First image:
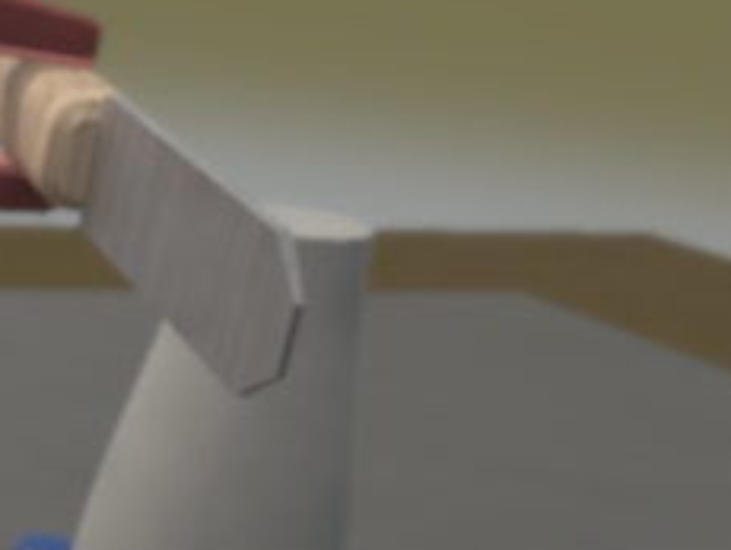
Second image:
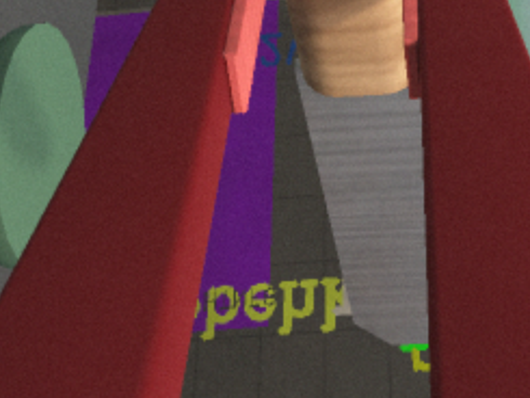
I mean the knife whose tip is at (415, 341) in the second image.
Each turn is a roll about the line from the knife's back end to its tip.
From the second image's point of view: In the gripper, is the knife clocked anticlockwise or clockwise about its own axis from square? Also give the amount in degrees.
2° clockwise

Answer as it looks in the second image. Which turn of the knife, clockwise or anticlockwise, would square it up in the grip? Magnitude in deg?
2° anticlockwise
